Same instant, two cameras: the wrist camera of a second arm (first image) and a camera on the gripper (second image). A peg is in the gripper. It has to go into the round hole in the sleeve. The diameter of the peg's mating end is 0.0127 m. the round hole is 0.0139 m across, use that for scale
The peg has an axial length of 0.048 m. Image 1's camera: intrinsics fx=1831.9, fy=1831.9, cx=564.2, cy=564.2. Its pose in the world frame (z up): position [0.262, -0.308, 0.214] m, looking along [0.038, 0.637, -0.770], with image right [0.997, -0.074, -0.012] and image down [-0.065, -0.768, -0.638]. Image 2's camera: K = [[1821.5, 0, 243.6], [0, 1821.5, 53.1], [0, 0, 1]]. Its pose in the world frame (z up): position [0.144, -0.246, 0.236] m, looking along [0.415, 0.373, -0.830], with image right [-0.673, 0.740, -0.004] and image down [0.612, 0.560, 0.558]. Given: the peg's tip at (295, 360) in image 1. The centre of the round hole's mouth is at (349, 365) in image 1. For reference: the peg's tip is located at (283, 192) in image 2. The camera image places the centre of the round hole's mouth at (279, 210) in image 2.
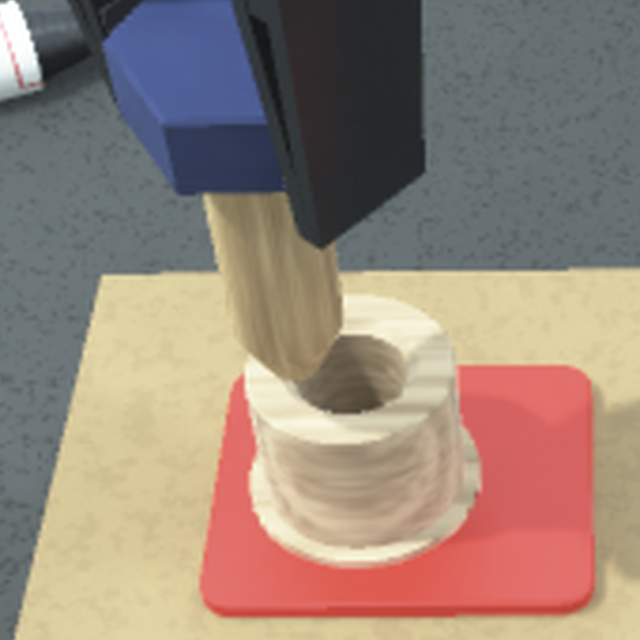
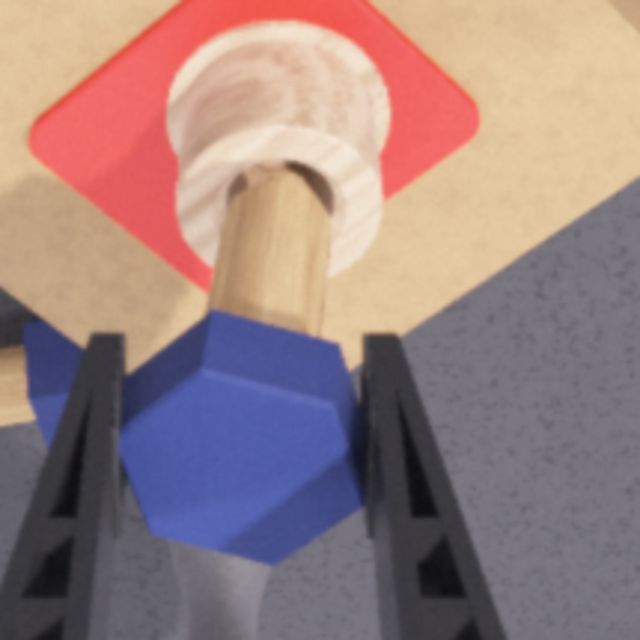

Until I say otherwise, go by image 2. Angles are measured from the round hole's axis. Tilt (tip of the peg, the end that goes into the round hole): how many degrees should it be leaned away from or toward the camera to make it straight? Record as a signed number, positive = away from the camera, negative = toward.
-4°
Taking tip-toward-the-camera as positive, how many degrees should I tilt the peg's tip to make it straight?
4 degrees
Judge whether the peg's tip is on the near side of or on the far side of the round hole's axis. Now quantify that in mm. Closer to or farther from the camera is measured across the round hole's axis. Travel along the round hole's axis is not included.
Near side, 7.5 mm
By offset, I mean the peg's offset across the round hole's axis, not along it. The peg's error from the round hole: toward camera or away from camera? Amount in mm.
Toward camera, 7.5 mm.
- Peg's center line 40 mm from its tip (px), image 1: (249, 101)
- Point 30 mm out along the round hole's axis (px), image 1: (321, 164)
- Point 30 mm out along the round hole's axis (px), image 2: (283, 382)
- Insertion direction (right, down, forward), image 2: [0.00, -0.56, 0.83]
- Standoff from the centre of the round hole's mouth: 5.9 mm
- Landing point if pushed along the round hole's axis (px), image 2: (282, 162)
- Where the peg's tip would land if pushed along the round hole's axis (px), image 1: (301, 396)
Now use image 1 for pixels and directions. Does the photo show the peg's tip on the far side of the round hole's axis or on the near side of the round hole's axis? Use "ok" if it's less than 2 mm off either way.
Near side
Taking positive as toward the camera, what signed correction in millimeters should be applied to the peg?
-4.2 mm
